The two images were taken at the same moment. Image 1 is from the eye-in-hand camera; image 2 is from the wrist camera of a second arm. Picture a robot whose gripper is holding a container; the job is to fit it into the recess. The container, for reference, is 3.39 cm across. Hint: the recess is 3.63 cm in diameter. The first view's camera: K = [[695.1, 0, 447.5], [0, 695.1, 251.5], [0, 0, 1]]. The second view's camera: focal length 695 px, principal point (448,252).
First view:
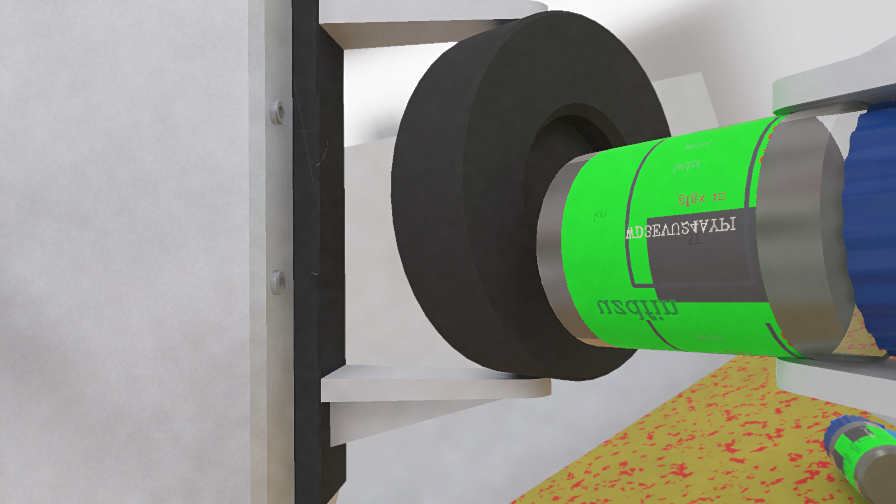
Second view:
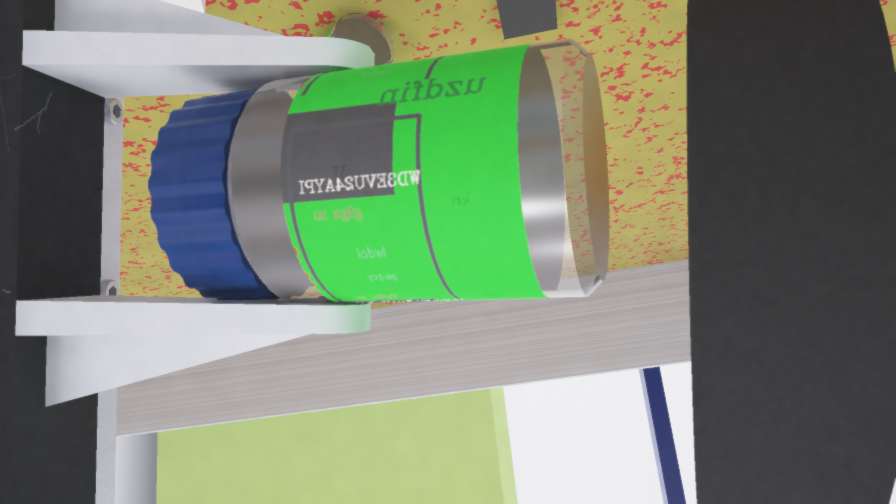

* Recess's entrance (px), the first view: (587,201)
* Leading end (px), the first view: (592,250)
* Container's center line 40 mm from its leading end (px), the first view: (832,233)
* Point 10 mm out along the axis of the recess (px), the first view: (630,197)
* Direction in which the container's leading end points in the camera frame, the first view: [-0.65, 0.05, 0.76]
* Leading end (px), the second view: (597,168)
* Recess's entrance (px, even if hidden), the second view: (695,246)
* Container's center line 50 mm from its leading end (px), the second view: (270,195)
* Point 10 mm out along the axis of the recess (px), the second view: (625,247)
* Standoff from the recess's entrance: 11.7 mm
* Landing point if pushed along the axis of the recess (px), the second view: (691,162)
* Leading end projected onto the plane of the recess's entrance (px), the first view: (541,251)
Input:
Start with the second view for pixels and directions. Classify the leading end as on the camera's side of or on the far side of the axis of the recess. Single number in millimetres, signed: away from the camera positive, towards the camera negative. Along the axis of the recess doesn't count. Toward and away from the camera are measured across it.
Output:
-14.5
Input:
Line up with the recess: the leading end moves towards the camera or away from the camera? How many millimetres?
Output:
Away, 14.5 mm
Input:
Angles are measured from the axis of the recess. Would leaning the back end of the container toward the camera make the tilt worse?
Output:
Yes
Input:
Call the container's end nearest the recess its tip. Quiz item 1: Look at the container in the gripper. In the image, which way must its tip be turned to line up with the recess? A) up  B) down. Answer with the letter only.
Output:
B
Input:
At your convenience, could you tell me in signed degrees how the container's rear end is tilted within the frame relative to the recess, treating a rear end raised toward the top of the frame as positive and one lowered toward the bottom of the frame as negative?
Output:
-2°
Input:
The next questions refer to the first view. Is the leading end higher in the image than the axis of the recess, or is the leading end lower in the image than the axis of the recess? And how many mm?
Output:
Lower, 9.4 mm
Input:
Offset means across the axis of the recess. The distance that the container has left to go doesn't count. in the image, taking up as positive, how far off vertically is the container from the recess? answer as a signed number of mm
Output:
-9.4 mm
